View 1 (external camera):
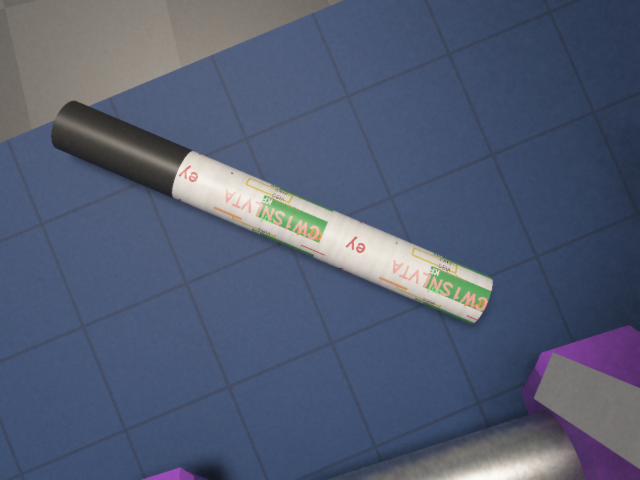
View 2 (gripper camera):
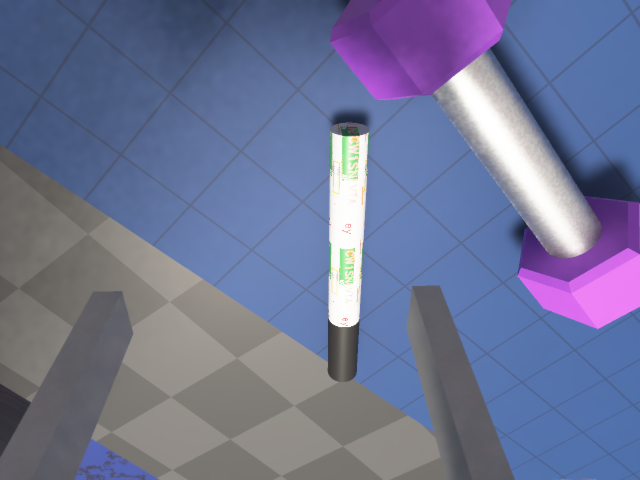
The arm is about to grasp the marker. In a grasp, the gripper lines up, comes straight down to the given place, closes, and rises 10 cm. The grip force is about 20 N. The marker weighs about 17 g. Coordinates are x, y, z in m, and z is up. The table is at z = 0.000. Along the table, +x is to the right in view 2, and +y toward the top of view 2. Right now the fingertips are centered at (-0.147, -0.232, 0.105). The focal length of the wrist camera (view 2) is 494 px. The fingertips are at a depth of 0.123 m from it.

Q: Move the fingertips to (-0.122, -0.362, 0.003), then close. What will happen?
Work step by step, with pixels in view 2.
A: Open fingertips: (274, 365) and (396, 363)
Their height above the table: 0.003 m
Way in: clear.
The fingers overlap it by 0.013 m from their tips.
Width at the pads: 0.015 m
Once gripped, the pads press on it head-on.
Weight: about 17 g
Center of mass: (345, 269), 0.068 m horizontally from the middle of where it's gripped
The pads can hold that.
Answer: It's held firmly, and lifts cleanly.
